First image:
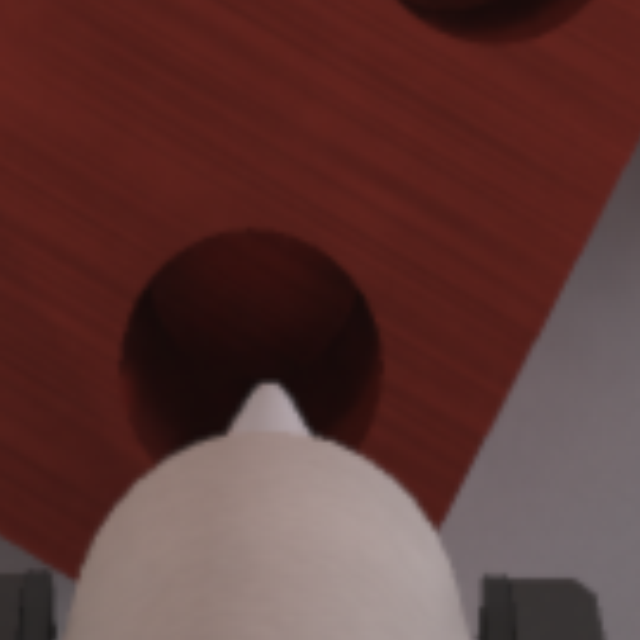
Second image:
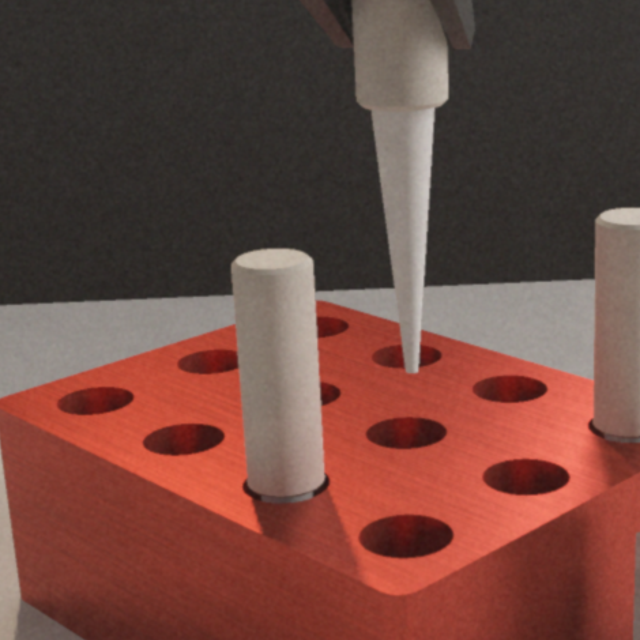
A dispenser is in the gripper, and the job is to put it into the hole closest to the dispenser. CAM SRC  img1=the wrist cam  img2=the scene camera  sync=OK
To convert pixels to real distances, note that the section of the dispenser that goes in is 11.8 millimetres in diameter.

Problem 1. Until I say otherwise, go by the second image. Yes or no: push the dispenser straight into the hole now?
No. Move the dispenser 0.31 cm to the near side. Then slide it straight in.
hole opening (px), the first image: (251, 366)
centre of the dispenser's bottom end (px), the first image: (269, 403)
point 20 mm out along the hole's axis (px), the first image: (249, 419)
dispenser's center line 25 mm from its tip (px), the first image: (268, 492)
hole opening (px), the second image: (406, 535)
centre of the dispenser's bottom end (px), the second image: (411, 371)
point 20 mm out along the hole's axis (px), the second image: (403, 445)
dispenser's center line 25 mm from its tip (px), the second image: (407, 249)
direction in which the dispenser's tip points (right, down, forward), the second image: [0.03, 0.94, 0.34]
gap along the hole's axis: 3.46 cm
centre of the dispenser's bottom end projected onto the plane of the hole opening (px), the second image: (416, 528)
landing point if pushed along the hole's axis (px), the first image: (268, 315)
